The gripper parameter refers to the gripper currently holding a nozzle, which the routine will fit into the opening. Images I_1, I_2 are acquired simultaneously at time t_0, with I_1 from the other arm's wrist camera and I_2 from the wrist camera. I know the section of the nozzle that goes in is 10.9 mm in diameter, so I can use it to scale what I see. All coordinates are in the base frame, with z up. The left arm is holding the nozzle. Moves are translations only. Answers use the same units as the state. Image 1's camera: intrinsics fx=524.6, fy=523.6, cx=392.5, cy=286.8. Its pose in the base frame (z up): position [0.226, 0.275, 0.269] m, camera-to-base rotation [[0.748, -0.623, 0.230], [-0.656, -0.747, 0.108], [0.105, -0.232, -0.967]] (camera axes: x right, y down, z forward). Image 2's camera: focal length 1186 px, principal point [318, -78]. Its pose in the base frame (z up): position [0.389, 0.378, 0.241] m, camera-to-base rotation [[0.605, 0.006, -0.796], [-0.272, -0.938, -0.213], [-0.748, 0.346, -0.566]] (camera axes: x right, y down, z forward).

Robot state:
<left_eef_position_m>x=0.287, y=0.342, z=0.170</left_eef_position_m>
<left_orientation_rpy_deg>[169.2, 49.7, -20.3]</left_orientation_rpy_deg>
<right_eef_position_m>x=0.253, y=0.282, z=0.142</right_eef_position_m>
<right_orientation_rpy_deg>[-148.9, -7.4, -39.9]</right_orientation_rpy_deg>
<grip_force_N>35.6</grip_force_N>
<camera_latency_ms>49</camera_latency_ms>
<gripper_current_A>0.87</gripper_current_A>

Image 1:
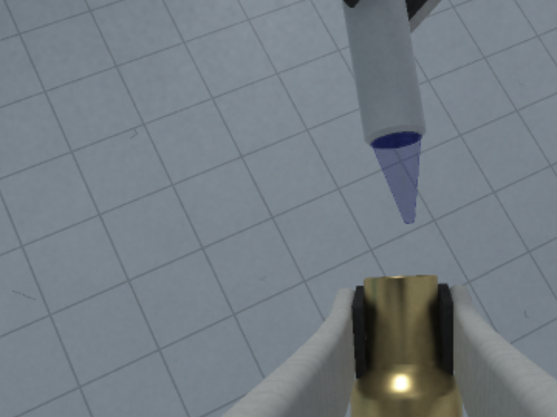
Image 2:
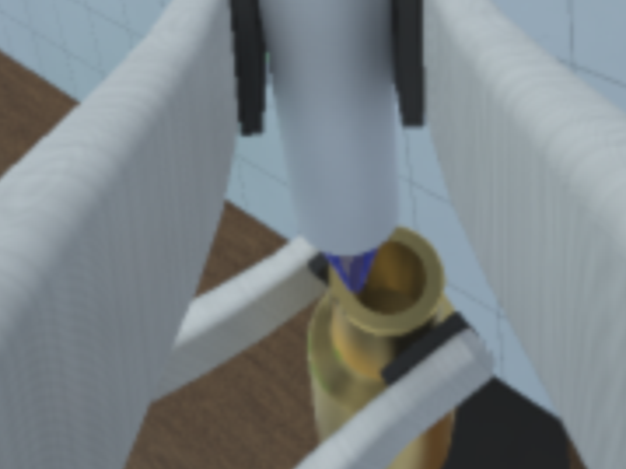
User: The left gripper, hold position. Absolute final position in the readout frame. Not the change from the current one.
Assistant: x=0.287, y=0.342, z=0.170
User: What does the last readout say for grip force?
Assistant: 35.6 N
